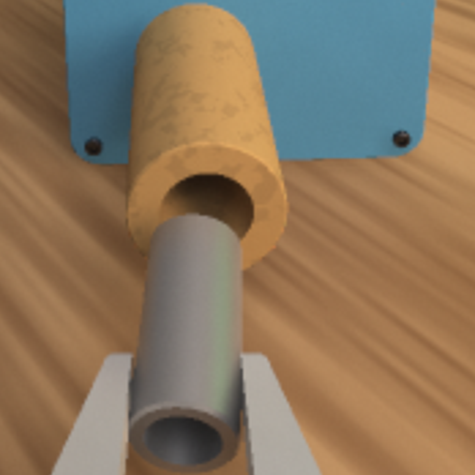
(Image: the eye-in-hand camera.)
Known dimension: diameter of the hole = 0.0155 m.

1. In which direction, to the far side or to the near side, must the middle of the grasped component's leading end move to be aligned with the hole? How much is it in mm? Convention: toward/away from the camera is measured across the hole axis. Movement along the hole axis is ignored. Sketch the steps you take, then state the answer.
Leading end at (195, 247), hole at (206, 213)
Gap along the axis ≈ 2.7 mm
Pushed straight in, it lands at (194, 234)
Its miss has a component of 19.5 px to the far side
Scale that way ≈ 5.12 px/mm
Offset = 19.5 / 5.12 = 3.8 mm
So: 3.8 mm to the near side

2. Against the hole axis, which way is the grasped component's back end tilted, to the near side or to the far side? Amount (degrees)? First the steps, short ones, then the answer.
If it were straight, the grasped component would be seen about 44° from end-on
It's seen about 52° from end-on
Its back end leans 52 - 44 = 8° to the far side, so its leading end points to the near side
So: 8° to the far side

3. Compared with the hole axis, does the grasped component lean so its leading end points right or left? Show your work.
Leading end at (195, 247)
20 mm back along its center line: (187, 381)
If it were straight, that would be at (202, 365)
The difference has a component of 16.2 px left
At about 7.41 px/mm, that's 16.2 / 7.41 = 2.2 mm
Its back end leans asin(2.2 / 20) = 6° that way, so its leading end points right
So: Right

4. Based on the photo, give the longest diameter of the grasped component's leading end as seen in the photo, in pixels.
91

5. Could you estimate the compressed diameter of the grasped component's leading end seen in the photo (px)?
64

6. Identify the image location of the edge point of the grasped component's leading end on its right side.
(241, 248)

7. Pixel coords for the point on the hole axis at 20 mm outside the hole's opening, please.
(215, 323)

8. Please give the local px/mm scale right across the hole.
6.1

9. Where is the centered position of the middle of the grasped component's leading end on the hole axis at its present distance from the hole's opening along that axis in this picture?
(207, 226)

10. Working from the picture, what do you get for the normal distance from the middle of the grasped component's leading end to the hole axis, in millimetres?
4.4
